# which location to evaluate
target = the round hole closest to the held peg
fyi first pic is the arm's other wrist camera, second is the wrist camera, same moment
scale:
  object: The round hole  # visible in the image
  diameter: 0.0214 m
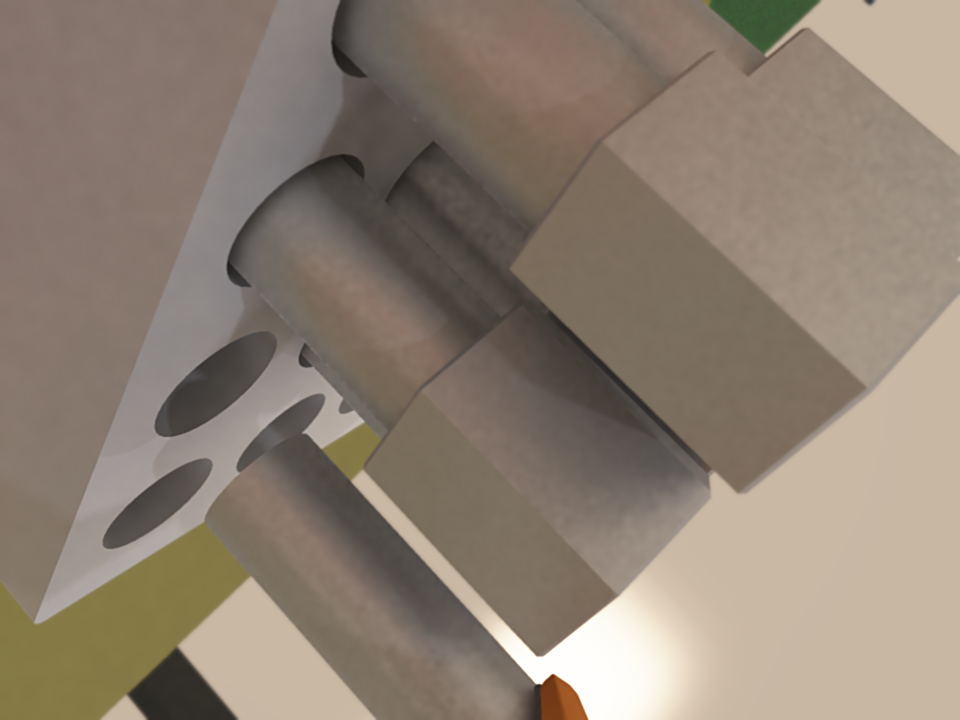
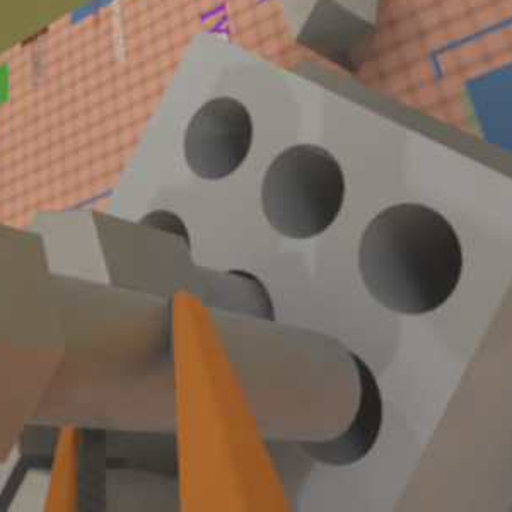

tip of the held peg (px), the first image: [258, 479]
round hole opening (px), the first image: [218, 384]
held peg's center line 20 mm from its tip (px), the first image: [352, 584]
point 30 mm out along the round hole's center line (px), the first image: [358, 539]
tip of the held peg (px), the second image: [314, 384]
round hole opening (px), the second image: [331, 403]
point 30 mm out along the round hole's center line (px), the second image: [242, 393]
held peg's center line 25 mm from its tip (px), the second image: [234, 373]
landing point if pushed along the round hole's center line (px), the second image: [351, 390]
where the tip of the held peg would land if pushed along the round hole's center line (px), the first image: [196, 410]

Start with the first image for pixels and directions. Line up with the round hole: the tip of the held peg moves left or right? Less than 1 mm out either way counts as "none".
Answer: right

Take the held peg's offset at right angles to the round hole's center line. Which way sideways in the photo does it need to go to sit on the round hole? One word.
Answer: right

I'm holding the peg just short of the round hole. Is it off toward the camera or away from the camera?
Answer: It's off away from the camera.

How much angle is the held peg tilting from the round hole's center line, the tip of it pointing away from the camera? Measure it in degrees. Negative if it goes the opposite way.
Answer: 0

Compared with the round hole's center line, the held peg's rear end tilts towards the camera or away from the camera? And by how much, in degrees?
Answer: 0 deg

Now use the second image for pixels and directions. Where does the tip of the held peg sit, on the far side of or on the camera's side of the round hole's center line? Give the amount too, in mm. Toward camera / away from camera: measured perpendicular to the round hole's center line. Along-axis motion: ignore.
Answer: 4.3 mm to the camera's side

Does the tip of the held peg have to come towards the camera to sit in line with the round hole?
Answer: no
